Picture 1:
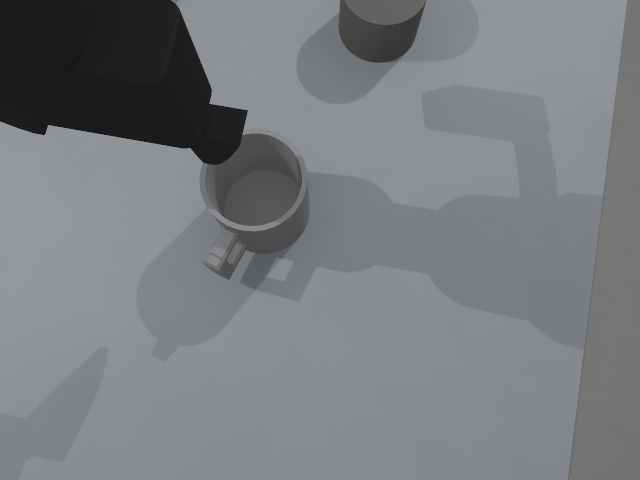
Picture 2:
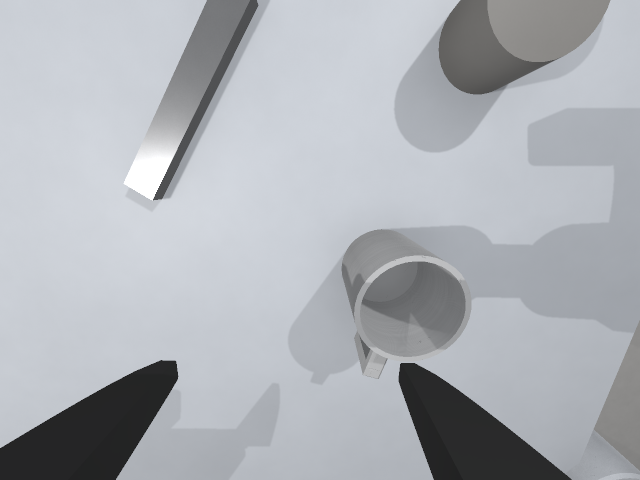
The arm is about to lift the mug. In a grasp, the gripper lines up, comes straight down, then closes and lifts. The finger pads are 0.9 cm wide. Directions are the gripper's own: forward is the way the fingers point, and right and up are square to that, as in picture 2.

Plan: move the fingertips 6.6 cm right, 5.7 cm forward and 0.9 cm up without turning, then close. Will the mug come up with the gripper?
Yes.
